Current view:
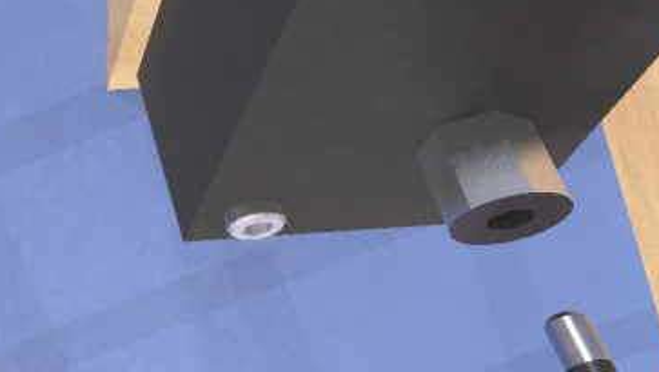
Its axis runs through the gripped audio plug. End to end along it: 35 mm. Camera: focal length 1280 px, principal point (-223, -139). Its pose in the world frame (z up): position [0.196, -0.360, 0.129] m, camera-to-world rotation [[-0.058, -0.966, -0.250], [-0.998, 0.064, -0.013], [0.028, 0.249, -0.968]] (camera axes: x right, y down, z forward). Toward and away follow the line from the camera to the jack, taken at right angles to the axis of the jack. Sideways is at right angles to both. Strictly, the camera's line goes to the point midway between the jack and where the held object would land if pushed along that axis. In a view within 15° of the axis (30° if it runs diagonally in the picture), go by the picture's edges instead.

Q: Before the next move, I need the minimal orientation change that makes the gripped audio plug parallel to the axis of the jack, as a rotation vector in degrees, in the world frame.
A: [-2, 0, -1]
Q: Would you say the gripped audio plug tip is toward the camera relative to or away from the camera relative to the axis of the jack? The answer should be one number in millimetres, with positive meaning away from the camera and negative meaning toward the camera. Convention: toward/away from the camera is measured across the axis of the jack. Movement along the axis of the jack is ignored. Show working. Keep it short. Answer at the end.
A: Tip at (562, 316), jack at (510, 219)
Gap along the axis ≈ 6.9 mm
Pushed straight in, it lands at (526, 239)
Its miss has a component of 23.5 px away from the camera
Scale that way ≈ 4.47 px/mm
Offset = 23.5 / 4.47 = 5.3 mm
So: +5.3
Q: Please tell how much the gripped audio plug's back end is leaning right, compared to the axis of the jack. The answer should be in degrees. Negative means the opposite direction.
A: +2
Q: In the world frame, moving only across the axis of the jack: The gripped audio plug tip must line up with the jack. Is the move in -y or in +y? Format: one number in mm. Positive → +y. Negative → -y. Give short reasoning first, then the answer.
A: Move right ≈ -0.5 mm, along [0.42, -0.86, 0.29]
Move away from the camera ≈ -5.3 mm, along [-0.71, -0.51, -0.48]
y: -0.5 × -0.86 + -5.3 × -0.51 = 3.1 mm
So: +3.1
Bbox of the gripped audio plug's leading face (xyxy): [547, 310, 578, 322]
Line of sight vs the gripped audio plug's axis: 74°
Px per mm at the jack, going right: 13.0
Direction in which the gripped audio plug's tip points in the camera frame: [-0.10, -0.74, 0.66]
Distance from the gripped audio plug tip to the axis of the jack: 5.3 mm
